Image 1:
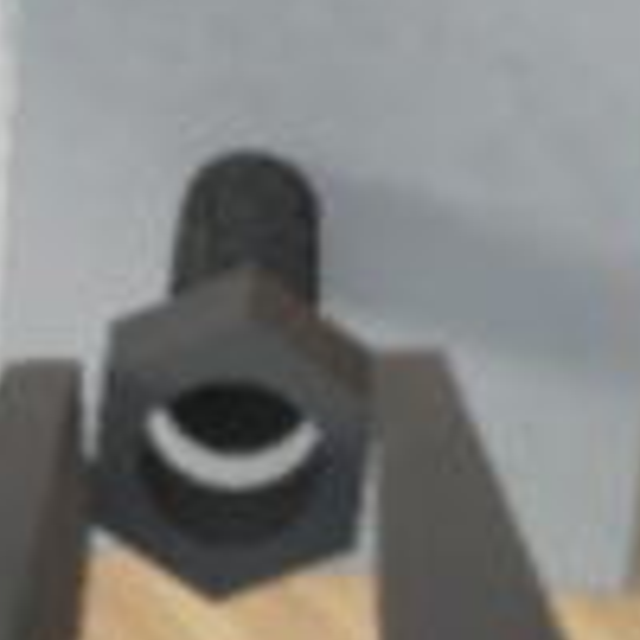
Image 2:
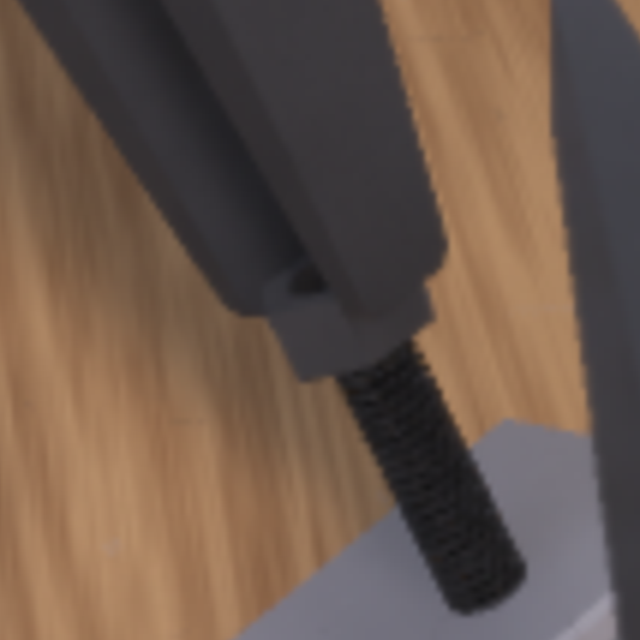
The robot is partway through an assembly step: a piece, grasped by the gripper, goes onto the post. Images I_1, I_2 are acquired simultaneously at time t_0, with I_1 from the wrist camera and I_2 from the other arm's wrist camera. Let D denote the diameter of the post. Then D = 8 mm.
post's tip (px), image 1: (235, 387)
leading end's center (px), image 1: (235, 404)
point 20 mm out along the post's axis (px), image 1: (220, 574)
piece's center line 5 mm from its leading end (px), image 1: (231, 448)
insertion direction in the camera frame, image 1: [-0.01, -0.31, 0.95]
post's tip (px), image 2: (371, 353)
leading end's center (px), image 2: (365, 337)
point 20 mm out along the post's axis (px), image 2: (271, 151)
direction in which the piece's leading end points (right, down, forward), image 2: [0.42, 0.89, 0.17]
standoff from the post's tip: 1.5 mm
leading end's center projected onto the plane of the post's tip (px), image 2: (373, 352)
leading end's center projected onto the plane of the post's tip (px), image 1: (236, 391)
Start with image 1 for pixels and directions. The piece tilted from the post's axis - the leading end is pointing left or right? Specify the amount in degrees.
0°
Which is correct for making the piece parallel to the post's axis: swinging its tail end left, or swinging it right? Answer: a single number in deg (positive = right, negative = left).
0
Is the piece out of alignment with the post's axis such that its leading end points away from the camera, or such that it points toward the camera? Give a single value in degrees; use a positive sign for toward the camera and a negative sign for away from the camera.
0
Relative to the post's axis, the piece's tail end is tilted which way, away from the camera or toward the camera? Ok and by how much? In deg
0°
